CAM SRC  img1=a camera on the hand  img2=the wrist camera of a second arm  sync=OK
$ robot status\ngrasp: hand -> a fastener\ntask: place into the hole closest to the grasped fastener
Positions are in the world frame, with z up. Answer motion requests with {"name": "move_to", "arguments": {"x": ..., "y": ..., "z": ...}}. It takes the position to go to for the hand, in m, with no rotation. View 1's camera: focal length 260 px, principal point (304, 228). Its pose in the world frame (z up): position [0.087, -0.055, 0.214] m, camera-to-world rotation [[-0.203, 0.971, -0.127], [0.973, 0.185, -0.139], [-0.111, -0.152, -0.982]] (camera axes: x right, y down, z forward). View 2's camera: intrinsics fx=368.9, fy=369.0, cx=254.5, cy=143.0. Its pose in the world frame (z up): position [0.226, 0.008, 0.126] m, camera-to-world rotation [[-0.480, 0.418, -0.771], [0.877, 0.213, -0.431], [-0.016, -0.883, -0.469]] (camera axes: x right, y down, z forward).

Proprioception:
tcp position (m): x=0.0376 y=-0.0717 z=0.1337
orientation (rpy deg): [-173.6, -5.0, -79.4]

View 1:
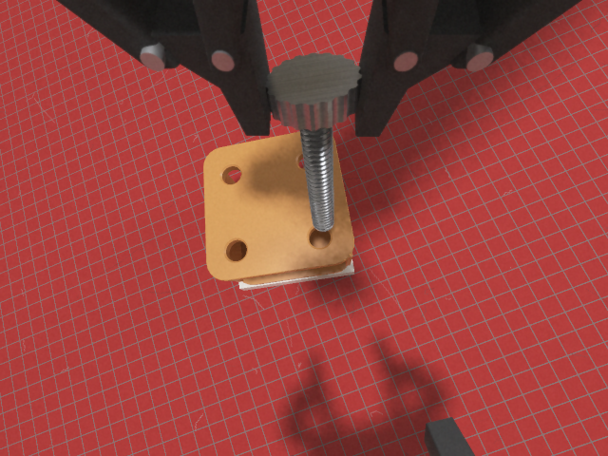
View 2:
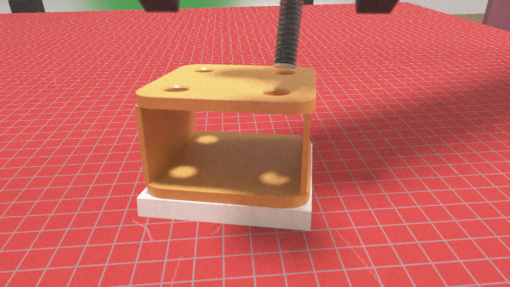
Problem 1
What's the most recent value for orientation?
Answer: [-173.6, -5.0, -79.4]

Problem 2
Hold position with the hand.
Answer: {"name": "move_to", "arguments": {"x": 0.0376, "y": -0.0717, "z": 0.1337}}

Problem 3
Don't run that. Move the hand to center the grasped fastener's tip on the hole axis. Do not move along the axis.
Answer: {"name": "move_to", "arguments": {"x": 0.0431, "y": -0.0735, "z": 0.1342}}
